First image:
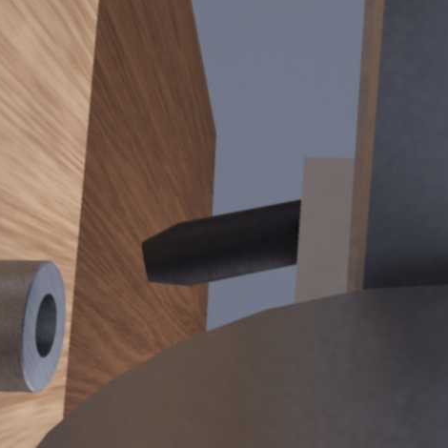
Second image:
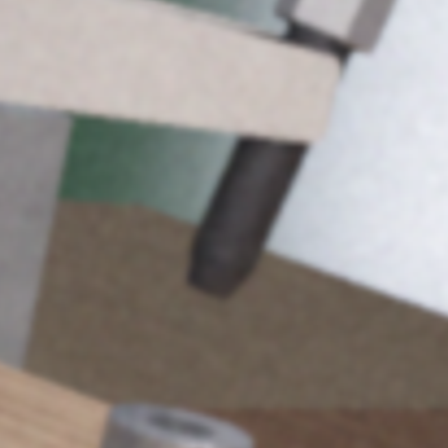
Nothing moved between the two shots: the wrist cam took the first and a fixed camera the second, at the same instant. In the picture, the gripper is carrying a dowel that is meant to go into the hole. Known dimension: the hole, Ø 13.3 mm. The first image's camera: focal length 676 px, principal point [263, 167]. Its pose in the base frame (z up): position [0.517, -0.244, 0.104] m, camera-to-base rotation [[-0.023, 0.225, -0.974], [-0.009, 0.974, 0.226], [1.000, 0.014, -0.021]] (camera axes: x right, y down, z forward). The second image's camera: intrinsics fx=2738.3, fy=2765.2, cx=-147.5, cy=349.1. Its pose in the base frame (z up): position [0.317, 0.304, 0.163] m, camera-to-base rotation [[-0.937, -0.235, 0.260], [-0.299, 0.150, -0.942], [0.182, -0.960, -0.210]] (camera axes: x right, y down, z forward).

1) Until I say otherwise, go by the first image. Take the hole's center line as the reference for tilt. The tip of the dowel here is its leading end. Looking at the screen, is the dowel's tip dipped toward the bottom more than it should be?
Yes
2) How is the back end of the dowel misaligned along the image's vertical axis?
Tilted up
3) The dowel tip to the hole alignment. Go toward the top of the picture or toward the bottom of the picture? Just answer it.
down
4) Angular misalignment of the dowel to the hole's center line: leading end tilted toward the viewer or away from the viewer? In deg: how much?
toward, 6.4°
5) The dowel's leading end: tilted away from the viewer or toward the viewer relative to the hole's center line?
toward
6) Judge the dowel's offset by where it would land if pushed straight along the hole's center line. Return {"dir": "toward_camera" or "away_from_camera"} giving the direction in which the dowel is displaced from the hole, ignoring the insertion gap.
{"dir": "toward_camera"}
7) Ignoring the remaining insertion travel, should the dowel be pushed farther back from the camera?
Yes.
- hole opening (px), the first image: [46, 325]
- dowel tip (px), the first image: [145, 261]
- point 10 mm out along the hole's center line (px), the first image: [93, 326]
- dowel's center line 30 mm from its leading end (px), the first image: [290, 233]
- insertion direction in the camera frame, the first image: [-1.00, -0.01, 0.02]
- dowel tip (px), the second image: [206, 293]
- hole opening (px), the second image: [180, 425]
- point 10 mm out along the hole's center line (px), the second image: [192, 372]
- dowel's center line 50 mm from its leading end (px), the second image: [319, 41]
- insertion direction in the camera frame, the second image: [-0.18, 0.96, 0.21]
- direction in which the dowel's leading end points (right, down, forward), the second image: [-0.40, 0.91, 0.11]
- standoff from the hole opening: 21.9 mm
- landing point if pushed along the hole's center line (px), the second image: [181, 407]
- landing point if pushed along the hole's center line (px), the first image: [37, 260]
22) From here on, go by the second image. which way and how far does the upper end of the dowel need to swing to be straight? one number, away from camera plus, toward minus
-7.4°
